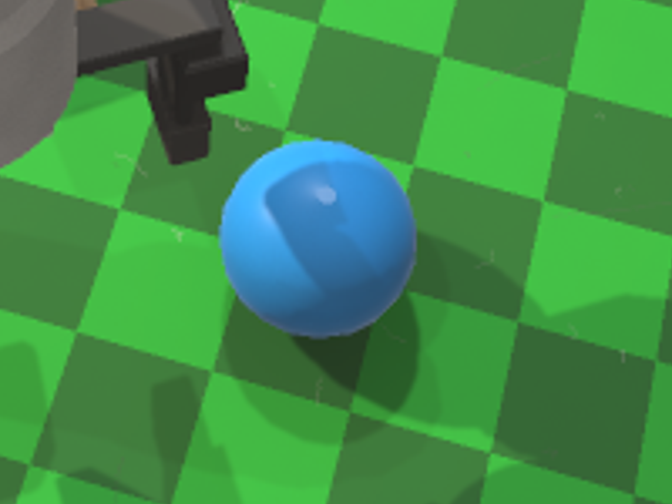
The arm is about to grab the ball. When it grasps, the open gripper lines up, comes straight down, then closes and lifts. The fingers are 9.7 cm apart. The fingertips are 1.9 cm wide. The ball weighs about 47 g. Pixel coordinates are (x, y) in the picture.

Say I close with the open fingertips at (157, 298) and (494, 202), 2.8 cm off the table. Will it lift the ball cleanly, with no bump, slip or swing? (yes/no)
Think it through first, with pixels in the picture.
Way in: clear.
The fingers overlap it by 2.5 cm from their tips.
Width at the pads: 5.3 cm
Once gripped, the pads press on it about 10° from head-on.
Weight: about 47 g
Center of mass: (318, 238), 0.5 cm horizontally from the middle of where it's gripped
The pads can hold that.
Answer: yes
